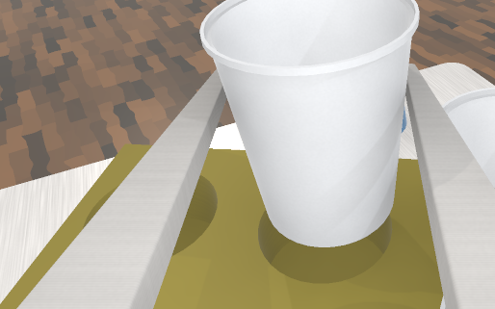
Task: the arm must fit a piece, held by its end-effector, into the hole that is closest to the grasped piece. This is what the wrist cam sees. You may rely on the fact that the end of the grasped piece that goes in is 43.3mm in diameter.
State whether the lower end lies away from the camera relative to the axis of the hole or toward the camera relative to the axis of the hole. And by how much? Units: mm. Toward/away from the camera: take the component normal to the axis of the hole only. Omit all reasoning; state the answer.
away, 1 mm
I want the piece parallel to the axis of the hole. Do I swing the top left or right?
right
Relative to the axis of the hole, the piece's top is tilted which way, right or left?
left
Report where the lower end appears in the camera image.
(330, 195)
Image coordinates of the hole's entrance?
(325, 224)
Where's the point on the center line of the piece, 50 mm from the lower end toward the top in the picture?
(316, 68)
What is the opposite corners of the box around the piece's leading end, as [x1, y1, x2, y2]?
[267, 153, 393, 247]
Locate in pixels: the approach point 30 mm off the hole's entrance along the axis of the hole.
(320, 157)
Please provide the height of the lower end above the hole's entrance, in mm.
13 mm
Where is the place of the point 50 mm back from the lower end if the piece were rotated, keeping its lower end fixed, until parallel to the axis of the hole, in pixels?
(323, 68)
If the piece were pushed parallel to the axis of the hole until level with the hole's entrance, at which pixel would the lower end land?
(331, 223)
